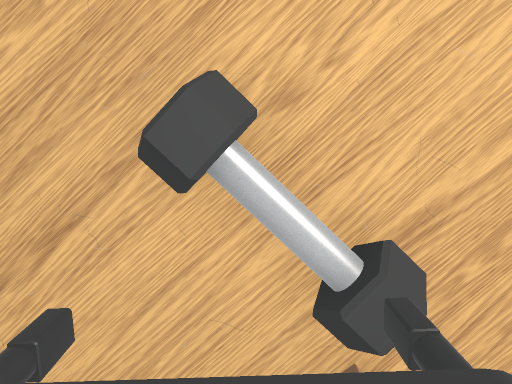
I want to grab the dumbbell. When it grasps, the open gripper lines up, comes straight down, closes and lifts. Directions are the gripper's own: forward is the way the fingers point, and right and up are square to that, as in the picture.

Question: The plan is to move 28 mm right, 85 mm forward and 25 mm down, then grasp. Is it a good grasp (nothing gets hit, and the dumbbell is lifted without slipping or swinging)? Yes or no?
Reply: No

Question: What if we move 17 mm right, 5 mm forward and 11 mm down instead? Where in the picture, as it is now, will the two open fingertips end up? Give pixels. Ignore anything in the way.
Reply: (128, 344) and (424, 335)

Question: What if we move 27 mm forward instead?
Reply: (102, 293) and (362, 285)
